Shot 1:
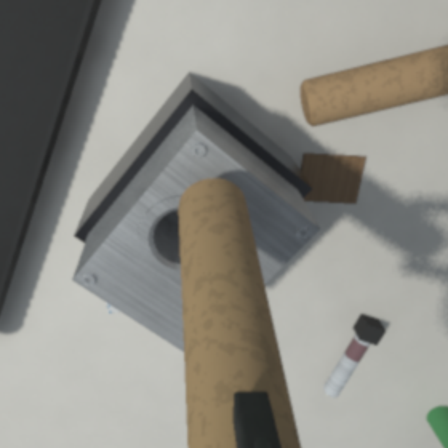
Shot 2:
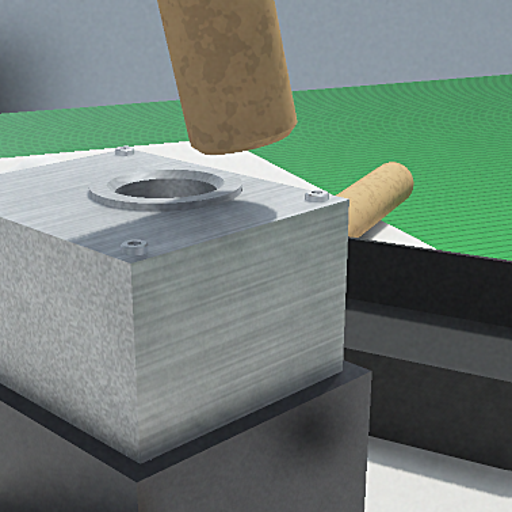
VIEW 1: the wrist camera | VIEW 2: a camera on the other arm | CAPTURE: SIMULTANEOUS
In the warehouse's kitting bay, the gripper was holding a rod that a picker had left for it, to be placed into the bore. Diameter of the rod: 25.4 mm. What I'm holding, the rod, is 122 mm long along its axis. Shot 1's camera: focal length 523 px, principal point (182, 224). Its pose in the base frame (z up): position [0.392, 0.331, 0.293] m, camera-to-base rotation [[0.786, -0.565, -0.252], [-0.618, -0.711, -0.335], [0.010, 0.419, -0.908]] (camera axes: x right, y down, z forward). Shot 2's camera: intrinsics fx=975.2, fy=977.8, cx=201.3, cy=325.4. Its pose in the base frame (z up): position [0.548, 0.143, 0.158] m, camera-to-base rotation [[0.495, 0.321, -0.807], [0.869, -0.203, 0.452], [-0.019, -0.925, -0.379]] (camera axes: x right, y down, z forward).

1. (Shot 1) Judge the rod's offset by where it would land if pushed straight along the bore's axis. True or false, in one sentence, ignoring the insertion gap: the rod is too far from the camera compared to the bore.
False, it is not too far from the camera.
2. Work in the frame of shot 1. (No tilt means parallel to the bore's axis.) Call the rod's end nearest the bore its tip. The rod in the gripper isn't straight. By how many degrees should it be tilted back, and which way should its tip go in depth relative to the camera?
12°, tip away from the camera
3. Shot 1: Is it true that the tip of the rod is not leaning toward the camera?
No
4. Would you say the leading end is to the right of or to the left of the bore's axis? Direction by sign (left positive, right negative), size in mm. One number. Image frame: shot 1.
-12.4
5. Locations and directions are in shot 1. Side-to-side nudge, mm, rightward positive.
-12.4 mm
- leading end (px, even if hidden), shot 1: (211, 203)
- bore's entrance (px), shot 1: (183, 239)
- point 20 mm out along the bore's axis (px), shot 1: (184, 262)
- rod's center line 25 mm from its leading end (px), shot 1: (217, 245)
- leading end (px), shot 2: (245, 141)
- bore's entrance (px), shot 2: (165, 183)
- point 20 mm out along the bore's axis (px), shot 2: (162, 102)
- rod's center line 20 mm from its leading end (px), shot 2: (227, 54)
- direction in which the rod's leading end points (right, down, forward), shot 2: [0.22, 0.91, 0.36]
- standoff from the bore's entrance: 12.9 mm
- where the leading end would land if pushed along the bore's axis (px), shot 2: (245, 195)
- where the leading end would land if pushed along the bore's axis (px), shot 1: (209, 191)
